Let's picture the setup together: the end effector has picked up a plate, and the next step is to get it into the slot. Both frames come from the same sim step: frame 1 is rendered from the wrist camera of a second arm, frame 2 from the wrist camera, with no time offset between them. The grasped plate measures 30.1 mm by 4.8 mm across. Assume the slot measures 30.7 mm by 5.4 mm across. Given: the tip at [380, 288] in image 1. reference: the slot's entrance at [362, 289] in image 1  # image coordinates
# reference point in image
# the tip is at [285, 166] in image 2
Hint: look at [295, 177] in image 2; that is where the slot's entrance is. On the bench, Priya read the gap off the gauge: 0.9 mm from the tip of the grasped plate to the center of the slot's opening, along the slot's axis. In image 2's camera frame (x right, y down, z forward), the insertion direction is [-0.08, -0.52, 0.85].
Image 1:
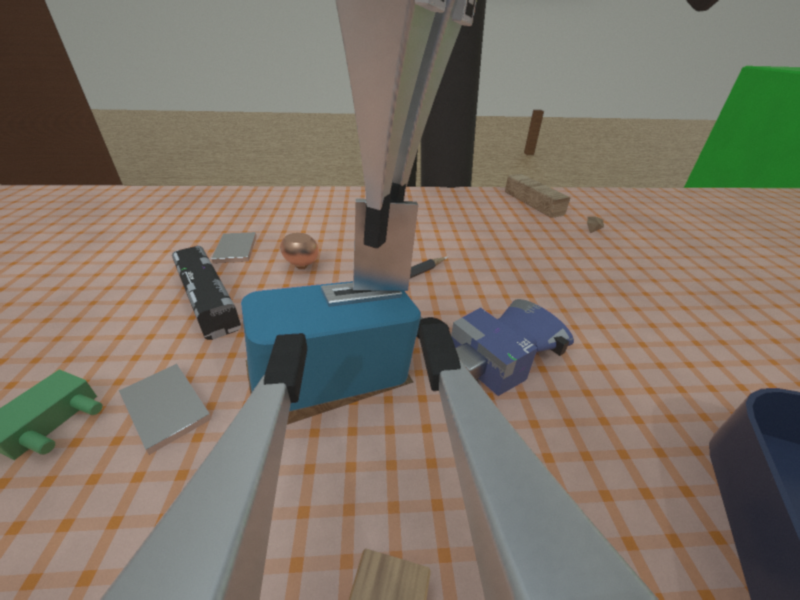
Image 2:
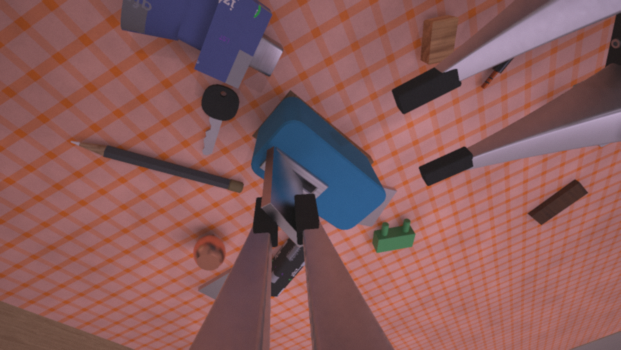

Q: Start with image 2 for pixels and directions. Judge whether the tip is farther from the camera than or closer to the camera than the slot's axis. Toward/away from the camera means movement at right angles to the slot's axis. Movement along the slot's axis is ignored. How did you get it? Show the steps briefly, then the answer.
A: Image 2: tip at [285, 166], slot at [295, 177]
Image 1: tip at [380, 288], slot at [362, 289]
Let g be the gap along the axis, d the offset away from image 2's camera, and s the offset to the right in image 2
s ≈ -5.7 mm
In image 2 it looks -6.7 mm out along the axis: 0.53 g + 0.85 d + 0.03 s = -6.7
In image 1 it looks 1.5 mm out along the axis: 0.85 g + 0.24 d - 0.48 s = 1.5
Solving: g = 0.9 mm, d = -8.2 mm
Final answer: Closer

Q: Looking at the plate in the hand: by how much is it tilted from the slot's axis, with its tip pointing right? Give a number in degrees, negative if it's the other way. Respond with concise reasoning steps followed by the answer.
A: Tip at [285, 166]
30 mm back along its center line: [285, 199]
If it were straight, that would be at [285, 197]
The difference has a component of 0.4 px right
At about 2.04 px/mm, that's 0.4 / 2.04 = 0.2 mm
Its back end leans asin(0.2 / 30) = 0° that way
Final answer: 0

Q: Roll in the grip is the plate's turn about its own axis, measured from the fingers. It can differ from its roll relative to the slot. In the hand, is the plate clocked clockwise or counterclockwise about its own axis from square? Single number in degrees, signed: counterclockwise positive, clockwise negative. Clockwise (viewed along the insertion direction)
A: 30

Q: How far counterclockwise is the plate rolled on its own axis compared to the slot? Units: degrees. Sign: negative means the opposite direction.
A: -17

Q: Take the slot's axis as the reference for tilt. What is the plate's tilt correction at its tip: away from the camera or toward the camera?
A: The tip needs 3° away from the camera.

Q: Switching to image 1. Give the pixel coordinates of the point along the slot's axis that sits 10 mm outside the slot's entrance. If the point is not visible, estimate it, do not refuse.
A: [363, 273]

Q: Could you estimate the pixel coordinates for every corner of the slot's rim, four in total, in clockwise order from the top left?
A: [333, 289], [386, 283], [389, 288], [336, 295]

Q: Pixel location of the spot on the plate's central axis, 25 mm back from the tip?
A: [383, 246]

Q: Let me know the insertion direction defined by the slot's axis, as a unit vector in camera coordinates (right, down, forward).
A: [-0.14, 0.83, 0.54]

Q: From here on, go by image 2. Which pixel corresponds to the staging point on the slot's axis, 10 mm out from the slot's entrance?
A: [295, 187]

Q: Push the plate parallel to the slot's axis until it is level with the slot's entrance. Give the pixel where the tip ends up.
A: [285, 166]

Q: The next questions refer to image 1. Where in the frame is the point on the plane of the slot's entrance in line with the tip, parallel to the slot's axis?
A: [380, 289]
